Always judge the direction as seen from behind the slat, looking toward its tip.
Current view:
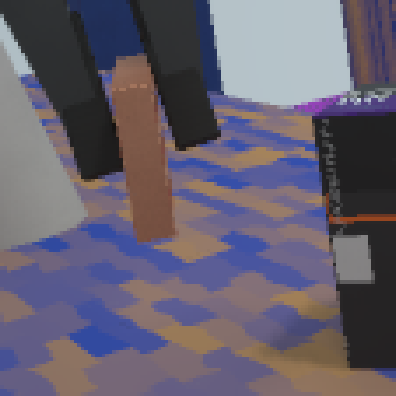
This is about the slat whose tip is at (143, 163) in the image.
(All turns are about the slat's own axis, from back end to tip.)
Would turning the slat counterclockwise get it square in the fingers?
no
